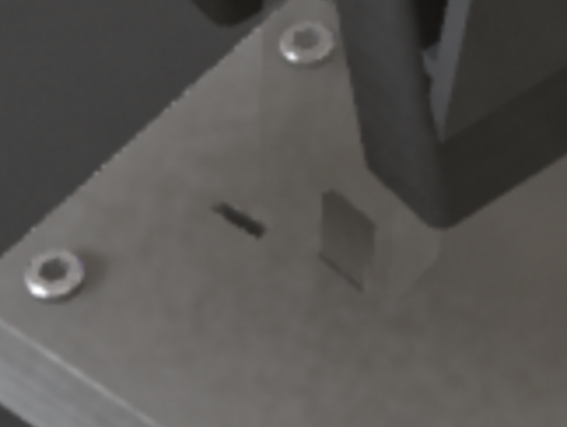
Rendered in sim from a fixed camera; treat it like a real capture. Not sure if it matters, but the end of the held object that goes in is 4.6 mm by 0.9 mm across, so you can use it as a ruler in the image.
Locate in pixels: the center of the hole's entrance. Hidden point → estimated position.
(240, 218)
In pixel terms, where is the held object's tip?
(344, 272)
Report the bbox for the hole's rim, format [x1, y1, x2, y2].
[213, 200, 268, 236]
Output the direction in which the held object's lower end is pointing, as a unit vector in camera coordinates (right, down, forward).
[-0.08, 0.61, 0.79]
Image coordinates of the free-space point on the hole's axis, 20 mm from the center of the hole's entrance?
(208, 45)
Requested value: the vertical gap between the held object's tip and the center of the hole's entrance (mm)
1.2 mm
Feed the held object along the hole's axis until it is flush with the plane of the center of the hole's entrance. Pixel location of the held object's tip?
(346, 282)
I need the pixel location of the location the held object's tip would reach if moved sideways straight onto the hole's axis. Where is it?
(238, 209)
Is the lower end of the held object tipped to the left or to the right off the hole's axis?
Left
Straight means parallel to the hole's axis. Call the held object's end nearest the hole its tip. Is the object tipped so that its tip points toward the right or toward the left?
Its tip points toward the left.
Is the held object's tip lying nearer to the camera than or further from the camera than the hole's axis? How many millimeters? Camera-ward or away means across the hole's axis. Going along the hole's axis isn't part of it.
Nearer, 8.1 mm
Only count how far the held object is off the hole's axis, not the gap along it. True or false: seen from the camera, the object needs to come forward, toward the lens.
False
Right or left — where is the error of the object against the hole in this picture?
Right
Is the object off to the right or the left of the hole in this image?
The right
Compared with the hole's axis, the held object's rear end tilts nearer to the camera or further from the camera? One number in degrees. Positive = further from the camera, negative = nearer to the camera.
-8
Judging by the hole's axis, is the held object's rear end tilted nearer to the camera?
Yes
